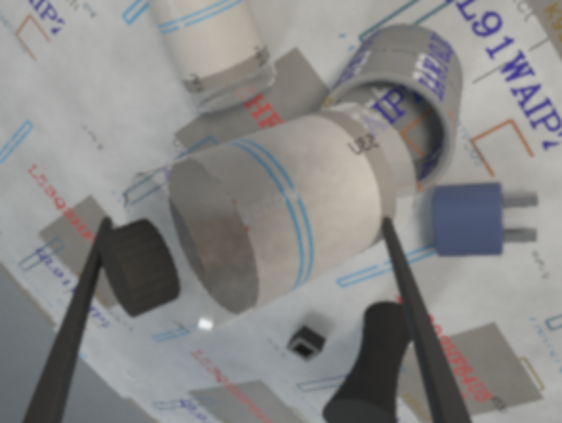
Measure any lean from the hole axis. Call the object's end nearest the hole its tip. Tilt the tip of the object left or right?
Left
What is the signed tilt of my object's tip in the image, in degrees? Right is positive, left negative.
31°
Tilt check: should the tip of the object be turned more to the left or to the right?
left
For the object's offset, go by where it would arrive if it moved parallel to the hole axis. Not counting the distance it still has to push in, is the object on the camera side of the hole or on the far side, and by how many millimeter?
On the camera side, 8 mm.
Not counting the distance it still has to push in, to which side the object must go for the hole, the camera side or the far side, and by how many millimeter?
To the far side, 8 mm.
